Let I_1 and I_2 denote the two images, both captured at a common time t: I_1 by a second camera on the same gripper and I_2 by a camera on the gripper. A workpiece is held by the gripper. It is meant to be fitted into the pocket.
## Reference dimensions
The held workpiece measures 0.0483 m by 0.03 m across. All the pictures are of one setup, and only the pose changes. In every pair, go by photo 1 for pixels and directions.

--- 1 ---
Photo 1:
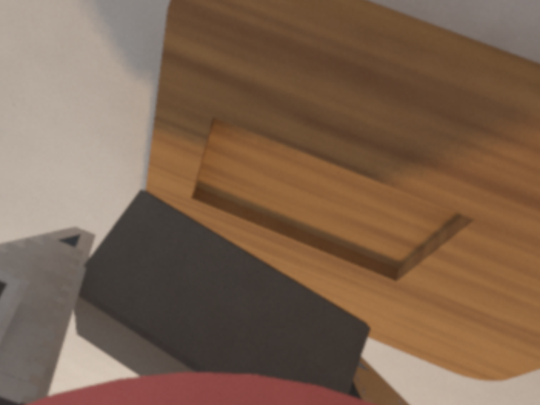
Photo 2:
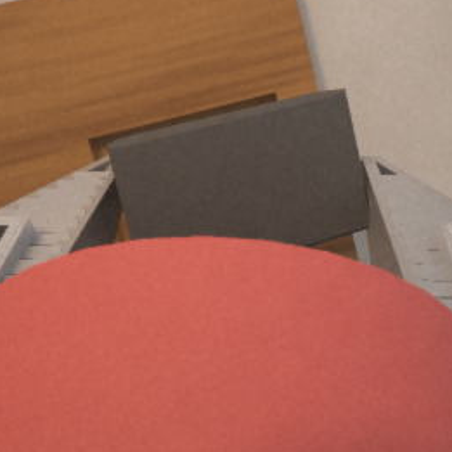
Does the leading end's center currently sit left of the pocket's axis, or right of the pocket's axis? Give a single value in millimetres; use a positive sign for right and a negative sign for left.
-11.2

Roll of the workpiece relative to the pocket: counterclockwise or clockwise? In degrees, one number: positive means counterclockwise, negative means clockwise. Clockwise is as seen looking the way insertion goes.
-1

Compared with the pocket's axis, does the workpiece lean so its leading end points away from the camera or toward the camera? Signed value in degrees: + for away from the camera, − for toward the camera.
2

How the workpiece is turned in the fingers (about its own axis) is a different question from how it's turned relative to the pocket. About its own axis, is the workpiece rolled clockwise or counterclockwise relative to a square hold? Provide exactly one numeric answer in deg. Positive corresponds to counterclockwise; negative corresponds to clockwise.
14

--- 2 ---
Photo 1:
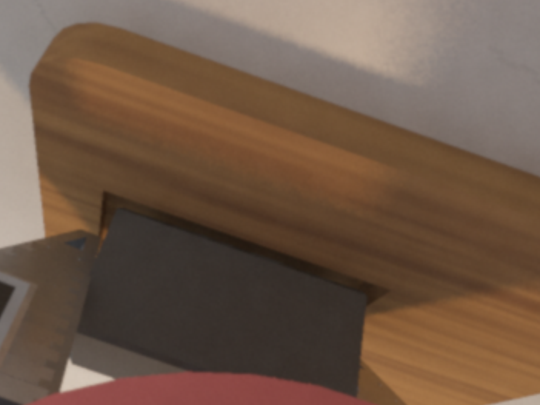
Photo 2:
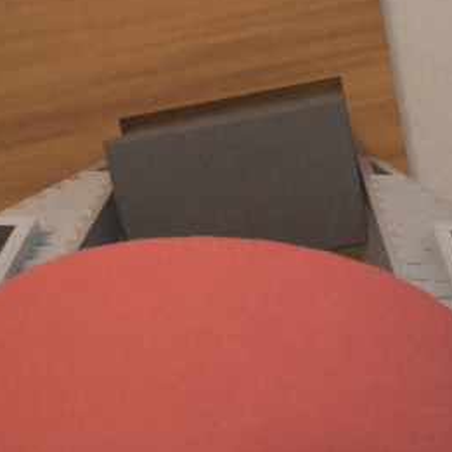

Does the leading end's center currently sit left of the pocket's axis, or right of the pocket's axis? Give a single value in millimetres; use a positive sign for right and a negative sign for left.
0.1

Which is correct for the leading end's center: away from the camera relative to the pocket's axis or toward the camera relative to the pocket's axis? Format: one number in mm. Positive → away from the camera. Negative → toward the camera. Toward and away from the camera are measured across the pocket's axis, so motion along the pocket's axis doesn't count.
-0.5

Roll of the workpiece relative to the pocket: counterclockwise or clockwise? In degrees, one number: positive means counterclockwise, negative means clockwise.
0

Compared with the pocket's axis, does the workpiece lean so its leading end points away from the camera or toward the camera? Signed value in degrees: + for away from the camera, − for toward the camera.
0

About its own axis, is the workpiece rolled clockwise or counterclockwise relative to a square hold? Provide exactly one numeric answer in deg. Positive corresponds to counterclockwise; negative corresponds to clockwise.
11

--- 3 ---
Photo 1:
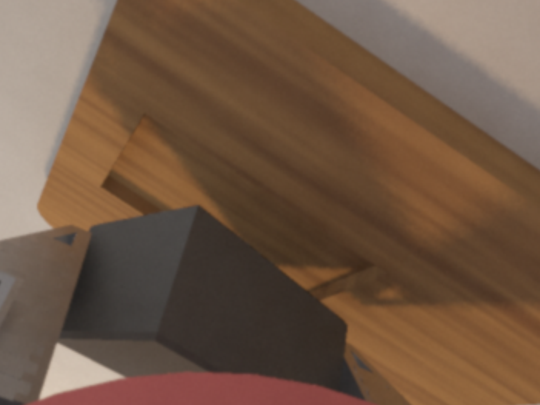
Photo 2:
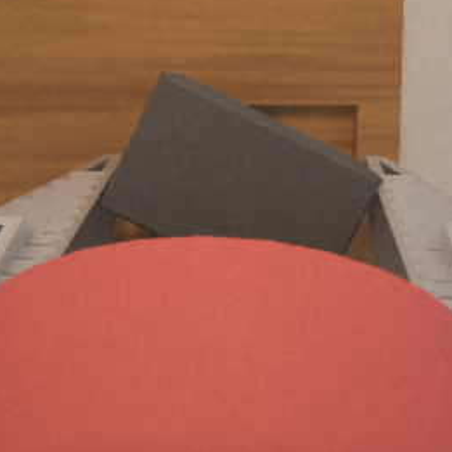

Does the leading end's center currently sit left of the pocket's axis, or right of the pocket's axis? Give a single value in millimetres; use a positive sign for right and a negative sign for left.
3.0

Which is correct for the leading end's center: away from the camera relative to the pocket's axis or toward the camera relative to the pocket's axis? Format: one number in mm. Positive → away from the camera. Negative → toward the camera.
2.6

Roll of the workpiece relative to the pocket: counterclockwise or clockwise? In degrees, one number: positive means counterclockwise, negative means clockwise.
-26

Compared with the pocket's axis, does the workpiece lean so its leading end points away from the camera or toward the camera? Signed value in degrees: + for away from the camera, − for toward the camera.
-2

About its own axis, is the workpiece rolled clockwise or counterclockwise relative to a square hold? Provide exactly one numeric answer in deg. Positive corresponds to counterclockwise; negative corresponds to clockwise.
-26

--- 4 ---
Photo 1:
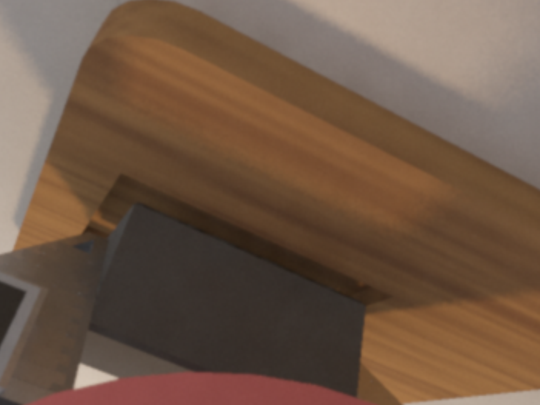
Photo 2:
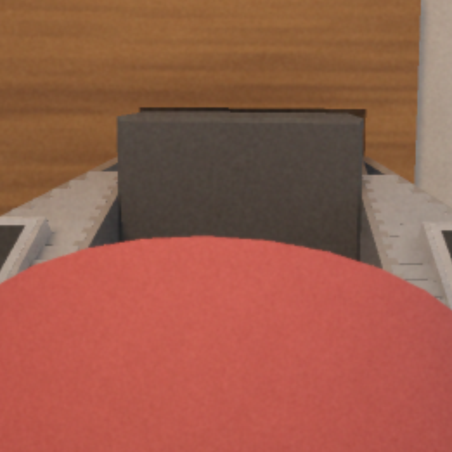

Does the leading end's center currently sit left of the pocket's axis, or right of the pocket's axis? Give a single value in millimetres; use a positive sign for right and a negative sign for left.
0.6

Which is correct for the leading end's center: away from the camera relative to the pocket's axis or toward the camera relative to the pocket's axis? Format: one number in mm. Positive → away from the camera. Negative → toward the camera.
2.7

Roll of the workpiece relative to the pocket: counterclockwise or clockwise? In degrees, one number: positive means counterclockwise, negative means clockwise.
0

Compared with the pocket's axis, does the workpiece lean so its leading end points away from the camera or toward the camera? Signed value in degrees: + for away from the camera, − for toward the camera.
0

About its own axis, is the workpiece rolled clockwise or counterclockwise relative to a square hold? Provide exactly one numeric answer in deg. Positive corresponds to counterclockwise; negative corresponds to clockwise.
0

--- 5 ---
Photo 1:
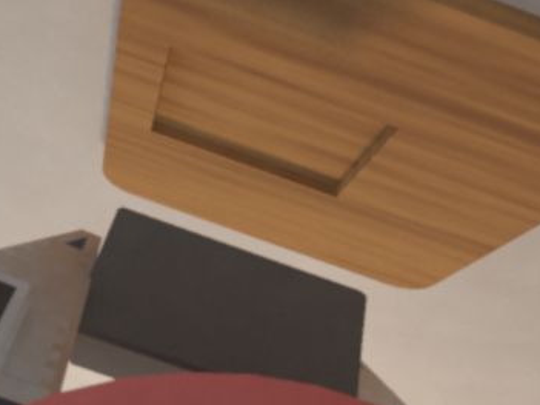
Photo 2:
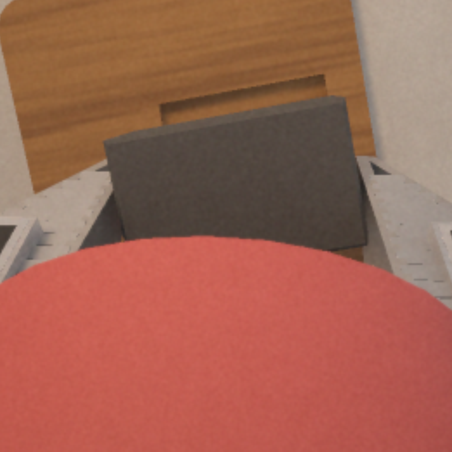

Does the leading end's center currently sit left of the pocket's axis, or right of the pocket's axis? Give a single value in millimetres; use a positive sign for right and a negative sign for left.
0.4

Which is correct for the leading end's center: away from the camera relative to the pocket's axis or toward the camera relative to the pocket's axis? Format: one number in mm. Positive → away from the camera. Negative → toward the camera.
-2.5

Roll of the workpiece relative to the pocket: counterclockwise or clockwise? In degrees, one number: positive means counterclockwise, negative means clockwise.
0

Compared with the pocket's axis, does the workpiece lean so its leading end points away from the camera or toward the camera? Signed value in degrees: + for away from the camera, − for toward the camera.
0

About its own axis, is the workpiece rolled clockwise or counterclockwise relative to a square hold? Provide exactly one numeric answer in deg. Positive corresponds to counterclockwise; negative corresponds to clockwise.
11

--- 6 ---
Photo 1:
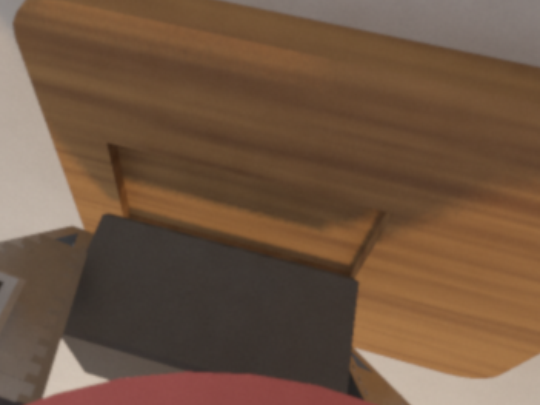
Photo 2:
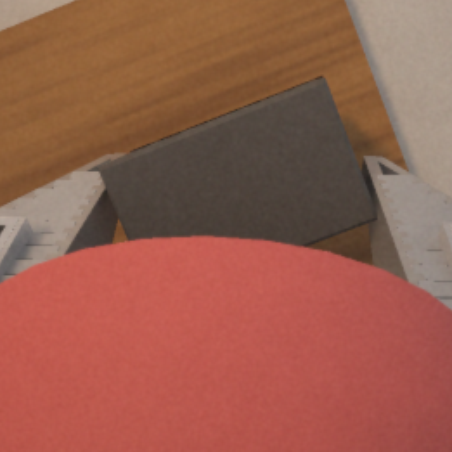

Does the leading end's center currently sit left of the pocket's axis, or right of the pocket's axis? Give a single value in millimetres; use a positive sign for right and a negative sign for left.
-0.1

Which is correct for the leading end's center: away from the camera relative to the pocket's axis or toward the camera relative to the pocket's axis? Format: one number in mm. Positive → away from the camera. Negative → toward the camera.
3.1

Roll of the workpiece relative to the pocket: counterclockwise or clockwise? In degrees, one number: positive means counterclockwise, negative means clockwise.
0

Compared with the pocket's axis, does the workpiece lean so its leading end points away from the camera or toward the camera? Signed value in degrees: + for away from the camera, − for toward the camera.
0

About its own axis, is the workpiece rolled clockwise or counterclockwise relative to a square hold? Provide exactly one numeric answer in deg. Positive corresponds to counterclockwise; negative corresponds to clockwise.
22
